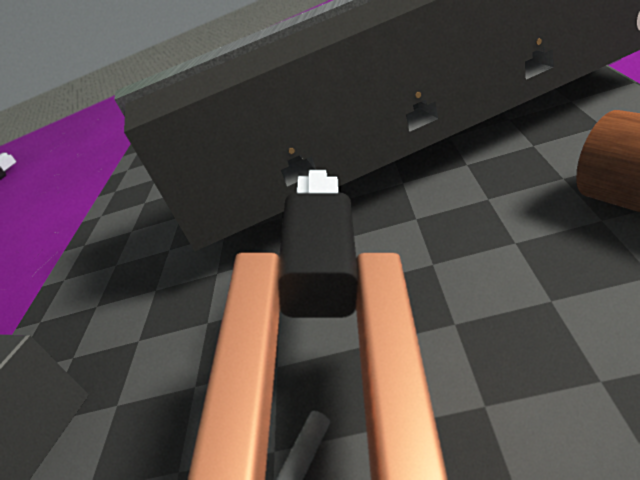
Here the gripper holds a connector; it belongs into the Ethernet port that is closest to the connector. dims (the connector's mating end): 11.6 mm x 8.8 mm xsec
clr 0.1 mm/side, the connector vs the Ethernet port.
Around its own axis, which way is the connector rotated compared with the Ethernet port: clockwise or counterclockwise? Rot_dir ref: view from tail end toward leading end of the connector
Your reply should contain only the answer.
clockwise
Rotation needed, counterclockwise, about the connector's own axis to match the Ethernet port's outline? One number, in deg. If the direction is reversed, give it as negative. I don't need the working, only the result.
17.3
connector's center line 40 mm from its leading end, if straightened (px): (368, 254)
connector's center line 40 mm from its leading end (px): (317, 272)
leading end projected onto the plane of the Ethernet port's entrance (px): (296, 157)
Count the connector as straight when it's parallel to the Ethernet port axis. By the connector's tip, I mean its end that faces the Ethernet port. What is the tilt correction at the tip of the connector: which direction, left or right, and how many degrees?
Left, 17.6°
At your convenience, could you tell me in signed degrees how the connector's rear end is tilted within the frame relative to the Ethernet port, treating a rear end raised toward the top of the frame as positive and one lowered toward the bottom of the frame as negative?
-5.7°
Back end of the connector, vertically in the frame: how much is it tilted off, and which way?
5.7°, down
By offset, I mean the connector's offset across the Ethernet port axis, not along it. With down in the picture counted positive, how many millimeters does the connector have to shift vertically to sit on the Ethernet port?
5 mm
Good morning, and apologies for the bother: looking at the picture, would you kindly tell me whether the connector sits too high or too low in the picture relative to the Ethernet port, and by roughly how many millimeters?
Too high, by 5 mm
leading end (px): (317, 185)
